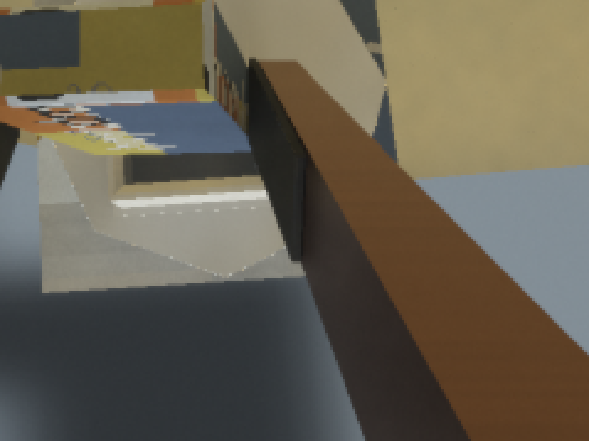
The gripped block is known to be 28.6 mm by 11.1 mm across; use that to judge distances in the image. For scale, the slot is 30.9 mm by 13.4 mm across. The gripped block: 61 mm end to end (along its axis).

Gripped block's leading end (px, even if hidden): (177, 121)
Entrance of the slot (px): (192, 147)
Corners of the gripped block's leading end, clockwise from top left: (102, 97), (253, 92), (255, 146), (102, 150)
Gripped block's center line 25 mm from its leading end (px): (148, 100)
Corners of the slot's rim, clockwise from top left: (119, 122), (260, 112), (266, 174), (123, 184)
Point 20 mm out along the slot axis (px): (192, 136)

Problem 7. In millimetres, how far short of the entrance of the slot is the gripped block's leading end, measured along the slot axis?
Can't tell exactly from nearly end-on: roughly 27 to 48 mm. A side view would settle it.
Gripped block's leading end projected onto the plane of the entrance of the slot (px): (180, 148)

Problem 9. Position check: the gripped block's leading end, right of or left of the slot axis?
Left

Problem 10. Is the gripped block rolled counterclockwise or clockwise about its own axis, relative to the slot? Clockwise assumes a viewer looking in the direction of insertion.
Clockwise

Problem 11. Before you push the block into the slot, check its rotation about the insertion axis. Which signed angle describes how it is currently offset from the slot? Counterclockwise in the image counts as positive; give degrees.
-4°
